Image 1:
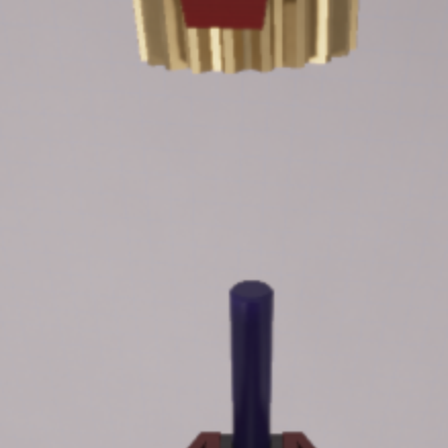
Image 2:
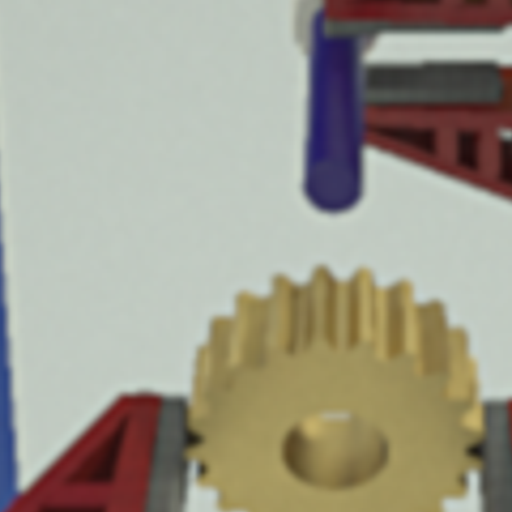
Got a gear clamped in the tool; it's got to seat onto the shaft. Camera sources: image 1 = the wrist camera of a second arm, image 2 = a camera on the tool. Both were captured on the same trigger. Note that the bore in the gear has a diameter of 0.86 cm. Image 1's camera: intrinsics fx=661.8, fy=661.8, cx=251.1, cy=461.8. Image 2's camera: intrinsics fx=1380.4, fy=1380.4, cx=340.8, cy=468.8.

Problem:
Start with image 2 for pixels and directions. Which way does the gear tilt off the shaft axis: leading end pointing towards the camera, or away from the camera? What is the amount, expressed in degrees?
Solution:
towards, 2°
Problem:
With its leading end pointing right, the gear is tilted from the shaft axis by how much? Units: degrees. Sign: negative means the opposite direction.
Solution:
0
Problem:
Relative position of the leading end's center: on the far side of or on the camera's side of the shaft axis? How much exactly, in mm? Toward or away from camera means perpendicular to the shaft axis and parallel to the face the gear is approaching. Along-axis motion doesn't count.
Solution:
far side, 0.4 mm
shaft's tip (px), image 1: (251, 288)
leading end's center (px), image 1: (248, 49)
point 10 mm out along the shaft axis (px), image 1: (251, 217)
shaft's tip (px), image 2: (333, 190)
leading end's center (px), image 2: (335, 378)
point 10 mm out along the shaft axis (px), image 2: (332, 247)
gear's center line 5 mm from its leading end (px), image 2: (335, 419)
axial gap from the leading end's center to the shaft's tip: 28.9 mm
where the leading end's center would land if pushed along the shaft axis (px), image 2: (338, 193)
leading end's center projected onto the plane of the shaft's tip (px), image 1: (248, 290)
